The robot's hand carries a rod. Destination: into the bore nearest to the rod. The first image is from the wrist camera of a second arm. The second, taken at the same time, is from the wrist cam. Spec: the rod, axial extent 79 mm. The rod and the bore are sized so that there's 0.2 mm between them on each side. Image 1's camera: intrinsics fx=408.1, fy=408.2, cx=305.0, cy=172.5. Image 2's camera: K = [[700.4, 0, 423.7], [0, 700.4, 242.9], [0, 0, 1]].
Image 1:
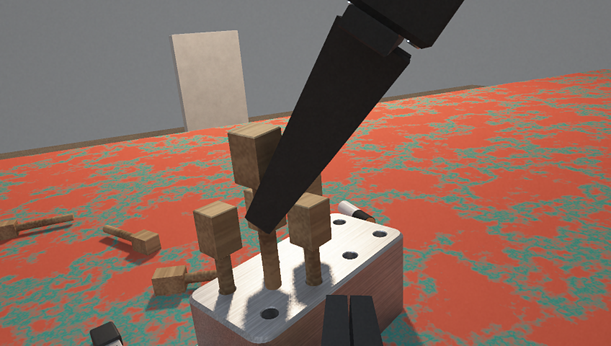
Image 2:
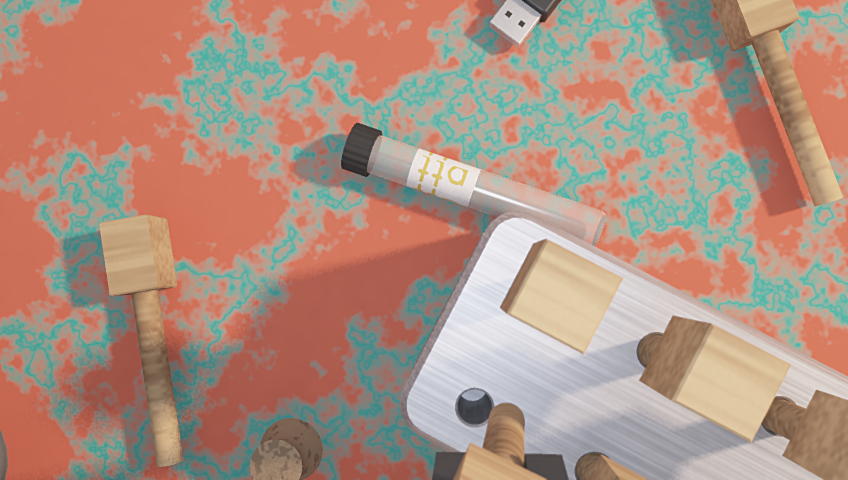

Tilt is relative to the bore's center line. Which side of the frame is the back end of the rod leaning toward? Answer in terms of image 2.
Left
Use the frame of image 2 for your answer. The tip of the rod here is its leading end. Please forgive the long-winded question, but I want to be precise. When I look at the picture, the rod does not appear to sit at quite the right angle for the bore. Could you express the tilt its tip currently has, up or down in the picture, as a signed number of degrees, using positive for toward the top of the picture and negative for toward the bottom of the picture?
+1.8°
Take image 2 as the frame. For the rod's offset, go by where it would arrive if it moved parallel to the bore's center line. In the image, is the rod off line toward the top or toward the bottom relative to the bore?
Toward the bottom
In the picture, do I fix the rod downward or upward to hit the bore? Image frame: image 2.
Fix it upward in the picture.
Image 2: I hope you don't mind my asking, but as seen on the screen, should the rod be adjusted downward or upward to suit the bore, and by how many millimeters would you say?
Upward, 0.6 mm
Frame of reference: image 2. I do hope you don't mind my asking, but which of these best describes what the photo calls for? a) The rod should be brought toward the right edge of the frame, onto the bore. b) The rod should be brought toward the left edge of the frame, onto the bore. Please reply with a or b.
b
